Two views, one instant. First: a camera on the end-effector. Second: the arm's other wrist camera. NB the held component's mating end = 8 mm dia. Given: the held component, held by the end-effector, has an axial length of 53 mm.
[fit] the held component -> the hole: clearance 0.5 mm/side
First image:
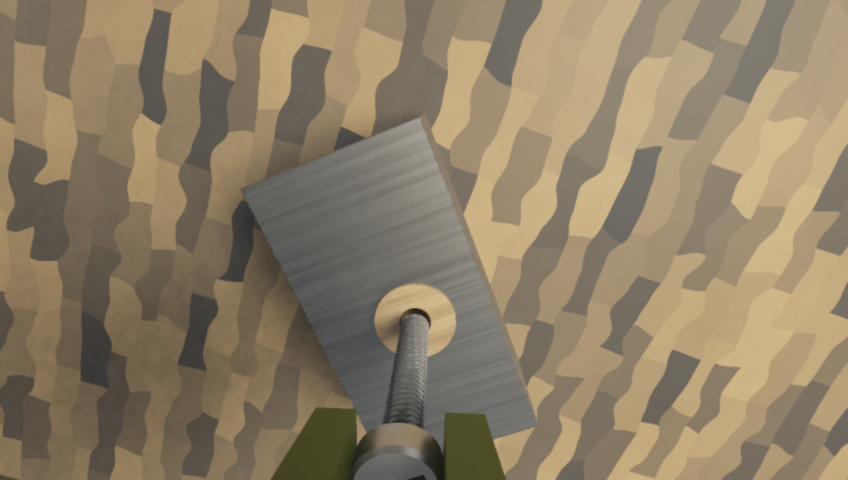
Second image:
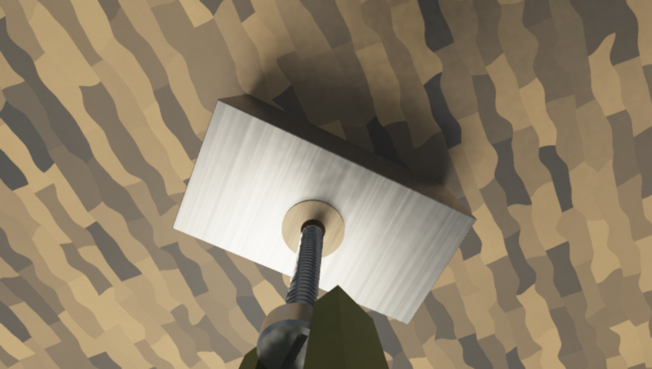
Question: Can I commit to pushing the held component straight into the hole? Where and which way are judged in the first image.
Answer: Yes. It's lined up and straight, so push it straight in.
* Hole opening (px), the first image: (415, 322)
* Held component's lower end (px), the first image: (415, 326)
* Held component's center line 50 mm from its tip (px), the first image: (397, 471)
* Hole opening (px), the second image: (313, 230)
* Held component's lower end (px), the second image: (312, 234)
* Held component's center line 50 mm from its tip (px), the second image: (295, 340)
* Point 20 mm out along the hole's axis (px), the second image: (308, 259)
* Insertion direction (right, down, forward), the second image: [0.01, -0.30, 0.95]
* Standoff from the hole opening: 3 mm
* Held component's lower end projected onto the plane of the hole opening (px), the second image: (313, 231)
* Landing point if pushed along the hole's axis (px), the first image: (415, 321)
